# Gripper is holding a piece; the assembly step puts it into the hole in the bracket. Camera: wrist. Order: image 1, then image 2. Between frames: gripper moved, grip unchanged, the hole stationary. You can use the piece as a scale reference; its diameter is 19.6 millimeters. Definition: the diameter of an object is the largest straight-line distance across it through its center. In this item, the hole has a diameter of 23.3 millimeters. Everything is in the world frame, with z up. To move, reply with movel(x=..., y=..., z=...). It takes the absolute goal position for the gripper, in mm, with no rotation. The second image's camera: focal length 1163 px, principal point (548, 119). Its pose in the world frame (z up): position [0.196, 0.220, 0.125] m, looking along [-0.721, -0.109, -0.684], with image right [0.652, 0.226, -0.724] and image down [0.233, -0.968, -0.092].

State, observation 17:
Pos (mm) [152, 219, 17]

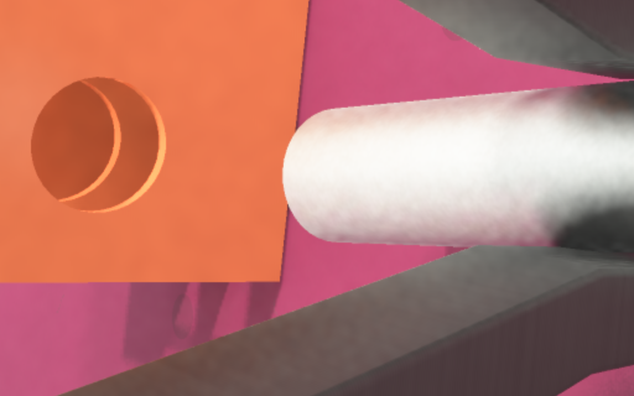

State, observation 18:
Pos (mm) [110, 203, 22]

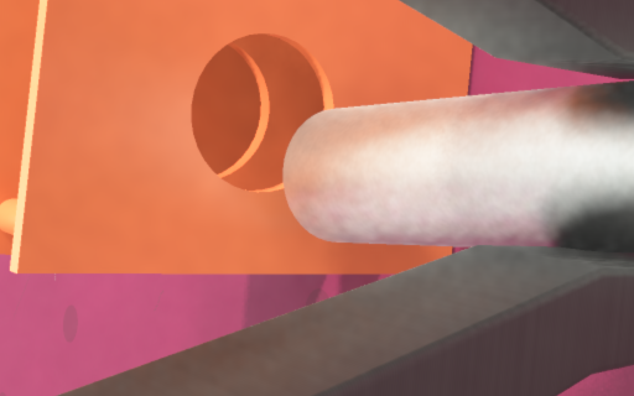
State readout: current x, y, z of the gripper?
[110, 203, 22]
